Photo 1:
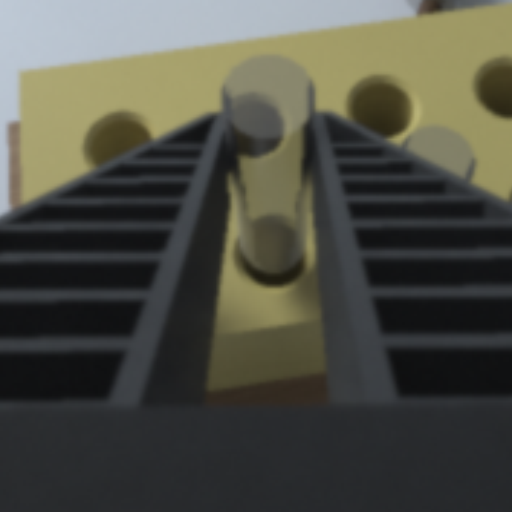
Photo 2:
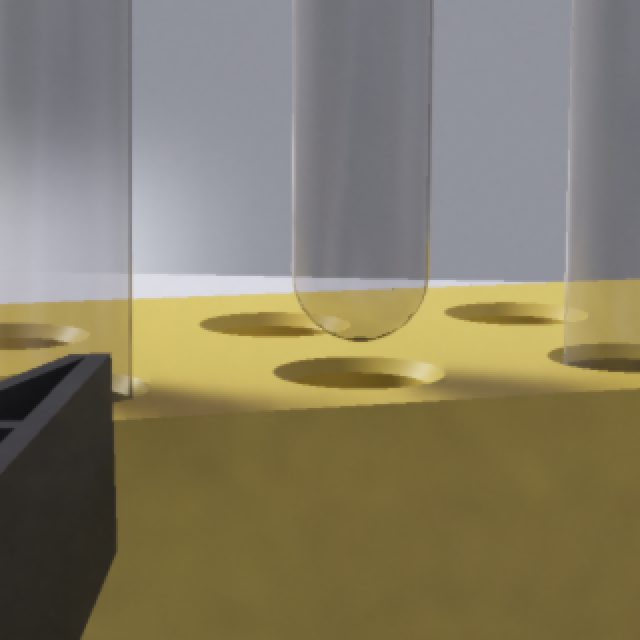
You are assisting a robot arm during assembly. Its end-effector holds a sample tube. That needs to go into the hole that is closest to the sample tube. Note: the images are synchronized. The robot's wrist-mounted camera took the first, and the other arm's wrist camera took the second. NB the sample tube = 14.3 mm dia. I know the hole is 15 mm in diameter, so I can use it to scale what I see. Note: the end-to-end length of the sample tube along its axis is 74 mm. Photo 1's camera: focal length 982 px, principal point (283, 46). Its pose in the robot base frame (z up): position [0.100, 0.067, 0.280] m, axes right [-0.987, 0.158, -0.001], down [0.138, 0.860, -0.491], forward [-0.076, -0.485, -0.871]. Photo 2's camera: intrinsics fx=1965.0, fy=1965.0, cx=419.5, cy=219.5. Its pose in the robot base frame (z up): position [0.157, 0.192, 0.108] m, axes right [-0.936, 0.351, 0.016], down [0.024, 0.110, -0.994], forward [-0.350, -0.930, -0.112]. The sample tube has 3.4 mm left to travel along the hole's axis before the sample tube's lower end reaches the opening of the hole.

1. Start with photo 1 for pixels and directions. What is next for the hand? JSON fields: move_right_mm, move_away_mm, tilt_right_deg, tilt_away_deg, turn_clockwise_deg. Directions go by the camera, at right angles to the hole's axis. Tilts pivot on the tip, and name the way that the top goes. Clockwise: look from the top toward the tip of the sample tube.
{"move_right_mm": 0.0, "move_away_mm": 0.0, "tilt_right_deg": 0, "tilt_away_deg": 0, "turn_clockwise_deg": 0}
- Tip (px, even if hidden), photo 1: (273, 248)
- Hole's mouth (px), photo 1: (273, 252)
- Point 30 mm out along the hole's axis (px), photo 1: (272, 205)
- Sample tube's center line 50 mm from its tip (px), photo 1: (270, 158)
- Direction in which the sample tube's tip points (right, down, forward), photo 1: [0.00, 0.49, 0.87]
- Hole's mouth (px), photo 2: (359, 372)
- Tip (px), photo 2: (359, 339)
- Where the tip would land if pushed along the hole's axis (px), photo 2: (359, 372)
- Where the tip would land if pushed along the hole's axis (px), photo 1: (274, 252)
